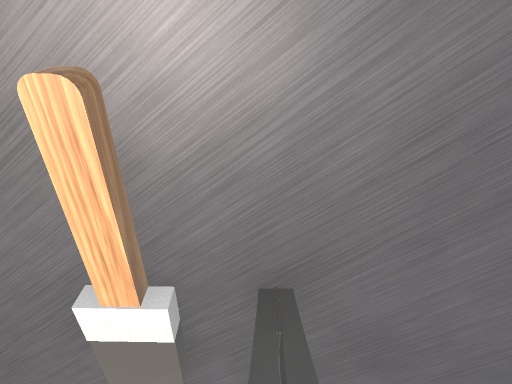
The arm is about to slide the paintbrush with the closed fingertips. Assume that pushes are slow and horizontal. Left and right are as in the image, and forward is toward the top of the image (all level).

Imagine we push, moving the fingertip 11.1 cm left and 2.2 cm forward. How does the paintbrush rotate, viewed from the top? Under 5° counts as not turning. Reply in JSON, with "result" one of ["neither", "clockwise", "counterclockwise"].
{"result": "counterclockwise"}
